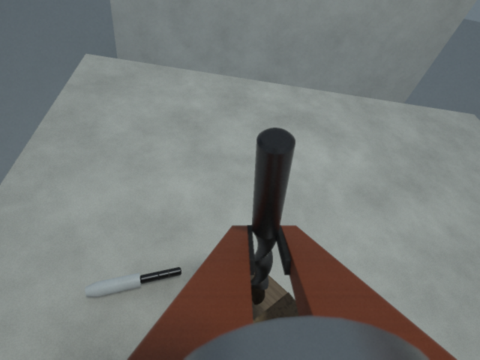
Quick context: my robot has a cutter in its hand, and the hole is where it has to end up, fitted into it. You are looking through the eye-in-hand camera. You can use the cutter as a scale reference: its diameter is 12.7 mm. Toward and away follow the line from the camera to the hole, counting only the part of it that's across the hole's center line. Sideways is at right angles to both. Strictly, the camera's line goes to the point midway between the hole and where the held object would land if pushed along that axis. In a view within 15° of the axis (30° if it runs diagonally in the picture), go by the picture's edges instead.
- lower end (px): (258, 284)
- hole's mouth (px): (253, 292)
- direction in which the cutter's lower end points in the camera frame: [0.00, 0.65, 0.76]
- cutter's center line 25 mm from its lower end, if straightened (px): (268, 267)
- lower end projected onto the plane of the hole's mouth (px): (253, 292)

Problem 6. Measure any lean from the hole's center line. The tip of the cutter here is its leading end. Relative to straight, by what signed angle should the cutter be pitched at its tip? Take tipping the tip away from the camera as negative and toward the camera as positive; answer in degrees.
+6°
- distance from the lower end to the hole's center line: 0.1 mm
